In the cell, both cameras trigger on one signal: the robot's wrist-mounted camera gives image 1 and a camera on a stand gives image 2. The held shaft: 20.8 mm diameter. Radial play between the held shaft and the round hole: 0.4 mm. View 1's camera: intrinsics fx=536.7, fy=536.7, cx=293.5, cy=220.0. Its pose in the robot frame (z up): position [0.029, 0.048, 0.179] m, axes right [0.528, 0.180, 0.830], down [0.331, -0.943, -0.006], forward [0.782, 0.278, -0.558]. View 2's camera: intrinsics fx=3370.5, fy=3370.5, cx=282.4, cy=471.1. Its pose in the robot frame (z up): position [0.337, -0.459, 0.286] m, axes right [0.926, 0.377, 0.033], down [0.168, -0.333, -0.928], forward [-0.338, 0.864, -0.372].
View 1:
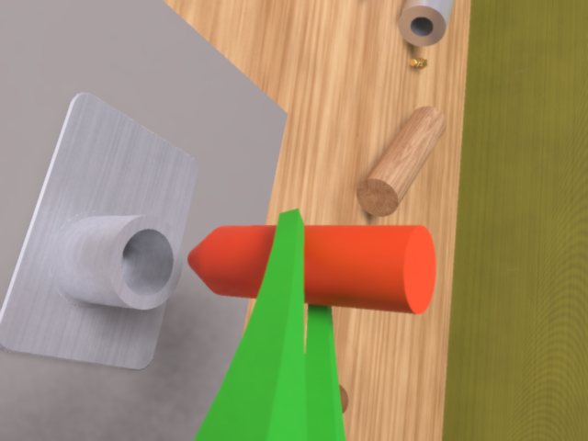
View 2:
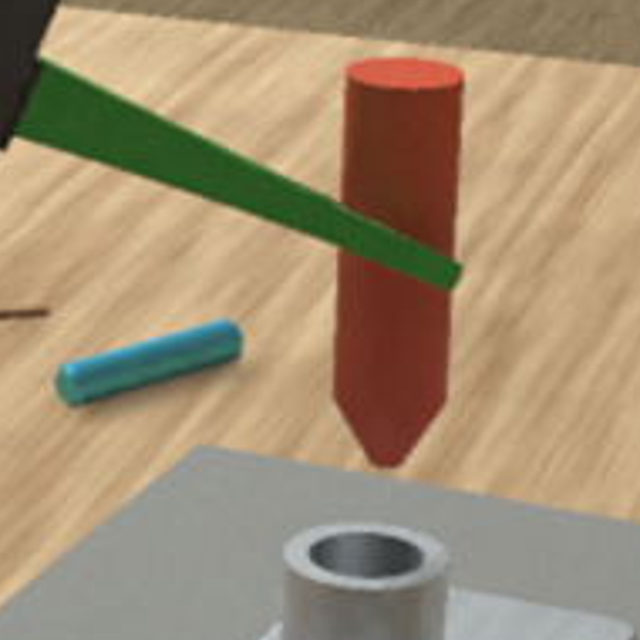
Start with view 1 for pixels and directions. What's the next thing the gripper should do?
Move the held shaft 1.8 mm toward the bottom of the picture and 2.7 mm to the near side. Then slide it straight in.
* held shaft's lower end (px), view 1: (194, 258)
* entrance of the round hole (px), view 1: (148, 262)
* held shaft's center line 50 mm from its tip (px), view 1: (336, 265)
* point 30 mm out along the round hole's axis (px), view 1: (218, 266)
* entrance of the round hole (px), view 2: (366, 555)
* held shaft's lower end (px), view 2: (386, 462)
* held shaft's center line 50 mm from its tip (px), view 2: (399, 198)
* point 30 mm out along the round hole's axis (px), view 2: (373, 401)
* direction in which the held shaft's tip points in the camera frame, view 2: [-0.03, 0.93, 0.37]
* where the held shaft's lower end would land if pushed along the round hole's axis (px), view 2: (382, 552)
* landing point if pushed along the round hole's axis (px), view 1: (155, 257)
